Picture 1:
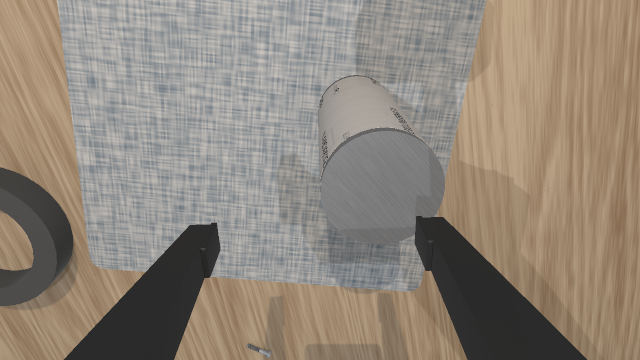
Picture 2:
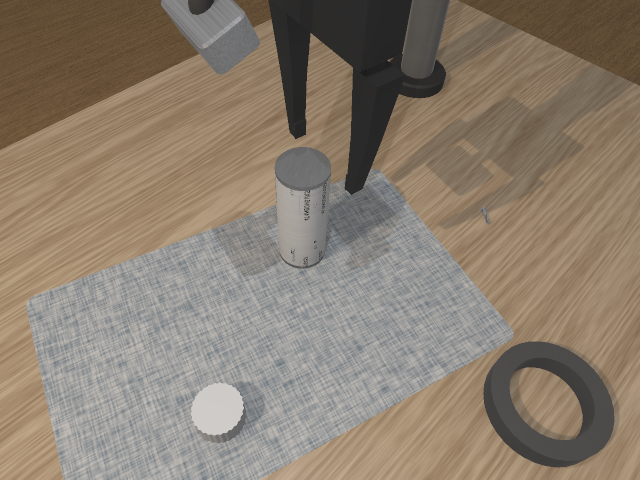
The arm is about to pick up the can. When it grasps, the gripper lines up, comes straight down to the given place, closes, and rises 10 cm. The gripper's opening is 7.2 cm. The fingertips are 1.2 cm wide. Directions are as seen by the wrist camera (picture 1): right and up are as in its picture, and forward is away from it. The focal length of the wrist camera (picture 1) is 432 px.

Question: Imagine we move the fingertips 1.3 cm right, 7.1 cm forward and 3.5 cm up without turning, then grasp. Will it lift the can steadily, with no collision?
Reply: No.

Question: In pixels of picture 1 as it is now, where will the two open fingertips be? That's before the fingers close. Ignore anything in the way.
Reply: (274, 153) and (409, 149)

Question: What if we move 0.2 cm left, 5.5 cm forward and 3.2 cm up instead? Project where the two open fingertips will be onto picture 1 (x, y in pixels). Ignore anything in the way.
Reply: (240, 156) and (385, 152)

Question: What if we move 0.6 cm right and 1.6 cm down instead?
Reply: (234, 280) and (431, 274)
